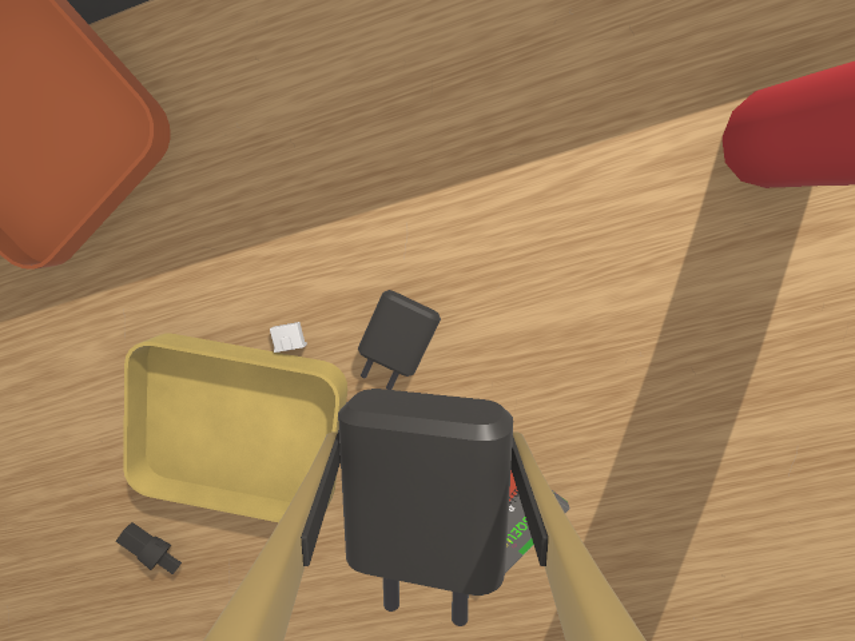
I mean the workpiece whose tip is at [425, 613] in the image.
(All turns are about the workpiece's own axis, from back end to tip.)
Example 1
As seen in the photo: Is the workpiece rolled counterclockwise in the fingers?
No
